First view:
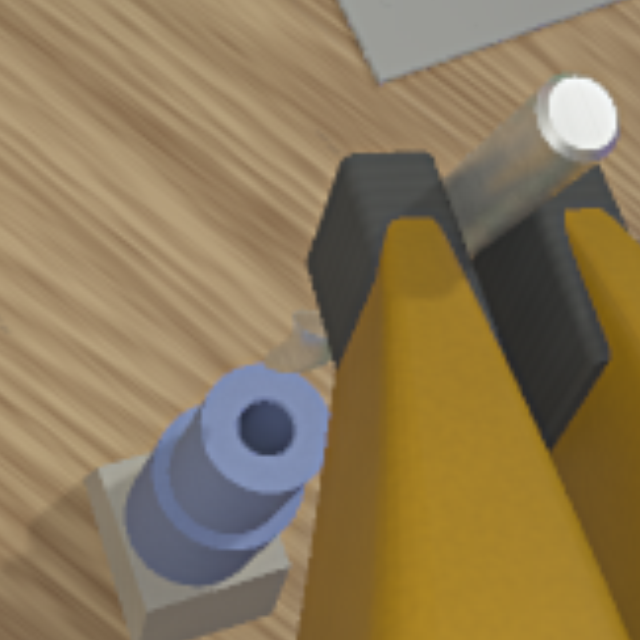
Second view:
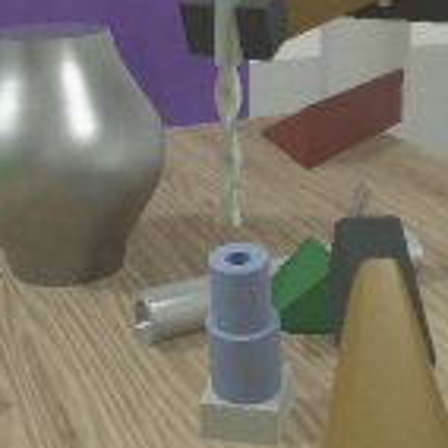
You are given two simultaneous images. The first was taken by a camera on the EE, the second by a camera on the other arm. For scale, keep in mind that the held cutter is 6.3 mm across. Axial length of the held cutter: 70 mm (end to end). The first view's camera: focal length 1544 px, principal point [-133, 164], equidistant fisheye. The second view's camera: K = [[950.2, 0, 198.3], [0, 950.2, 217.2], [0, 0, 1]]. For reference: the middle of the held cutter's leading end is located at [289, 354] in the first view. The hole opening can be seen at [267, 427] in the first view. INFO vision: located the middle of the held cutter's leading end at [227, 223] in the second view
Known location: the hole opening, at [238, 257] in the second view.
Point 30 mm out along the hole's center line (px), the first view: [344, 327]
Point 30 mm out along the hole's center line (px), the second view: [231, 147]
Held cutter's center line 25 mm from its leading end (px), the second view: [227, 123]
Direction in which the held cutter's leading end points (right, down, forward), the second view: [0.01, 0.94, 0.34]
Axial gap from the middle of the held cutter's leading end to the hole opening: 11.8 mm
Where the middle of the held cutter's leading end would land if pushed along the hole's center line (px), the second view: [230, 265]
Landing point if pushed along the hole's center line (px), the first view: [262, 391]
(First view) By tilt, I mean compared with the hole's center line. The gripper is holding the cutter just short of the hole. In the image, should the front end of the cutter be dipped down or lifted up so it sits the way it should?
down
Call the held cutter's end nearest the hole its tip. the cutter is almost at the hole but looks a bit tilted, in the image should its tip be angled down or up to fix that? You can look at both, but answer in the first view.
its tip should be angled down.
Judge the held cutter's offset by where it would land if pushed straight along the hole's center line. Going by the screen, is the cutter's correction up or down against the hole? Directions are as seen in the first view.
The correction is down on the screen.
